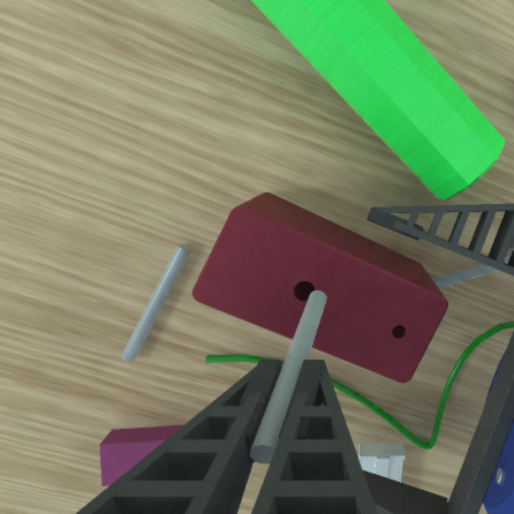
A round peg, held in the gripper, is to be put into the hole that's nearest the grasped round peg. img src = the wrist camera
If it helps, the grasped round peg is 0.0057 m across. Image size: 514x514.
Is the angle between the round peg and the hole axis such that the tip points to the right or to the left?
Right
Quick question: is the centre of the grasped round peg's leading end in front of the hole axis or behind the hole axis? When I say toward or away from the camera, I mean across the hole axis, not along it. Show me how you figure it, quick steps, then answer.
Tip at [318, 297], hole at [304, 291]
Gap along the axis ≈ 8.9 mm
Pushed straight in, it lands at [319, 288]
Its miss has a component of 5.3 px toward the viewer
Scale that way ≈ 2.78 px/mm
Offset = 5.3 / 2.78 = 1.9 mm
Answer: In front
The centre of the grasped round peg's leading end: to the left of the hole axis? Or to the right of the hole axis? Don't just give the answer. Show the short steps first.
Tip at [318, 297], hole at [304, 291]
Gap along the axis ≈ 8.9 mm
Pushed straight in, it lands at [319, 288]
Its miss has a component of 14.2 px to the right
Scale that way ≈ 2.9 px/mm
Offset = 14.2 / 2.9 = 4.9 mm
Answer: Right
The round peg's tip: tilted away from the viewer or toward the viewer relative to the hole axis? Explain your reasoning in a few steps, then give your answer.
Tip at [318, 297]
50 mm back along its center line: [271, 432]
If it were straight, that would be at [304, 378]
The difference has a component of 64.6 px away from the viewer
At about 4.41 px/mm, that's 64.6 / 4.41 = 14.6 mm
Its rear end leans asin(14.6 / 50) = 17° that way, so its tip points toward the viewer
Answer: Toward
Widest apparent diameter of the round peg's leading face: 17 px
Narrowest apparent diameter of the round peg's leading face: 14 px
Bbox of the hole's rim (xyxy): [293, 281, 315, 301]
